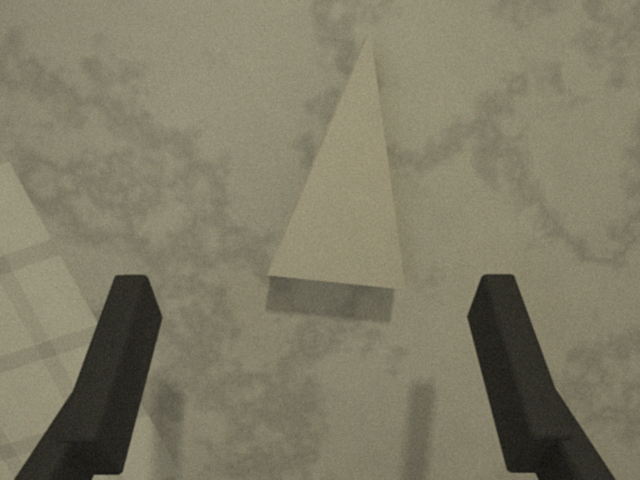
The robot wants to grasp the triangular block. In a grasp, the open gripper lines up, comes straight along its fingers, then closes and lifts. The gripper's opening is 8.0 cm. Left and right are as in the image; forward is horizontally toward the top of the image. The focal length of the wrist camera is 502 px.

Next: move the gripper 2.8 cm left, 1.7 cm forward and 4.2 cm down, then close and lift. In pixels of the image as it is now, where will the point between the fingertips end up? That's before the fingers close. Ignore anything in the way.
(228, 198)

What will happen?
A finger hits the triangular block on the way in.

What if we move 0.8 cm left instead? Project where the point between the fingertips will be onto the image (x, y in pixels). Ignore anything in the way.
(284, 296)

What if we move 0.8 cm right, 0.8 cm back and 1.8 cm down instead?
(343, 298)
